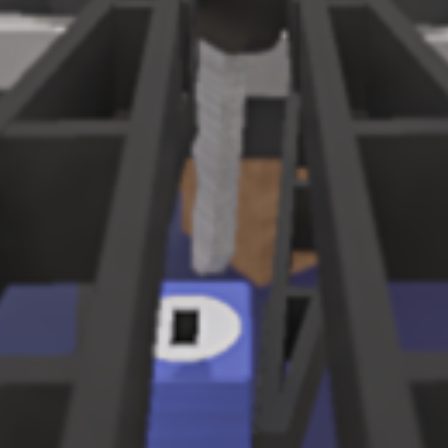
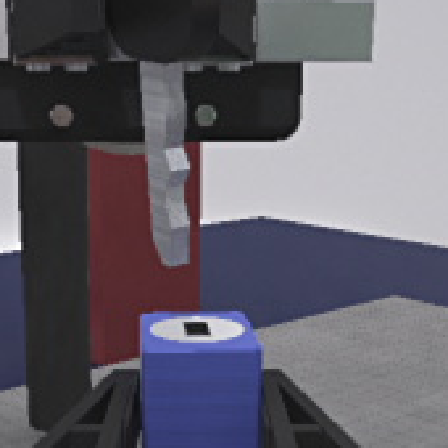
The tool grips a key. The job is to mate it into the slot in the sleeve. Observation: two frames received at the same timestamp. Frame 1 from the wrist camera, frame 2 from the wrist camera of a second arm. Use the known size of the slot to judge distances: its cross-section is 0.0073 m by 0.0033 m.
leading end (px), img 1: (208, 268)
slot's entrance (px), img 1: (185, 327)
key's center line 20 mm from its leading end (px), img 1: (218, 96)
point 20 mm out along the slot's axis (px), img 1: (182, 169)
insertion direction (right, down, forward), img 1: [0.00, 0.97, 0.26]
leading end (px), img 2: (175, 263)
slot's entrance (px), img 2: (196, 329)
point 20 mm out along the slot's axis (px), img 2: (197, 178)
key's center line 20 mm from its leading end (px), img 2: (165, 110)
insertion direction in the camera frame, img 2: [0.00, 0.96, 0.28]
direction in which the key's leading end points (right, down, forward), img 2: [0.05, 0.92, 0.39]
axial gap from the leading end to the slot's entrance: 8.7 mm
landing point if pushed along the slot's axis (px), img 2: (175, 326)
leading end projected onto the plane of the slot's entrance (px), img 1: (208, 335)
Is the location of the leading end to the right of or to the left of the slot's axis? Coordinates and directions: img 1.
right
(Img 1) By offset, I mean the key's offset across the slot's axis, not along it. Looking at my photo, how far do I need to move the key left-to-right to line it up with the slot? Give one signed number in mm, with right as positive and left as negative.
-2.7 mm
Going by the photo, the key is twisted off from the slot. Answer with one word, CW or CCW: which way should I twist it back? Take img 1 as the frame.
CW
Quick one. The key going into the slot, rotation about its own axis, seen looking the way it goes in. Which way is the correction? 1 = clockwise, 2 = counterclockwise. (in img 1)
1
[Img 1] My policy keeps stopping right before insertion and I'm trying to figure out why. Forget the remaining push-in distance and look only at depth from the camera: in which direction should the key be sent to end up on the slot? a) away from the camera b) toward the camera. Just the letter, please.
a
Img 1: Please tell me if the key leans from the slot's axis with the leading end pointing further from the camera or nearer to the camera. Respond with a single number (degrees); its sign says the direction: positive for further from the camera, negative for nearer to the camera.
-7
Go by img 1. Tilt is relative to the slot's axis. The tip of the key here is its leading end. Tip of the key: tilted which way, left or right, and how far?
4° to the left
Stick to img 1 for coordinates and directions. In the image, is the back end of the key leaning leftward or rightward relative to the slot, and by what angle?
Rightward, 4°
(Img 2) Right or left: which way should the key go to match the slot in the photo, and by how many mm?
Right, 2.9 mm
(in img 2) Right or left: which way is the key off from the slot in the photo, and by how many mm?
Left, 2.9 mm
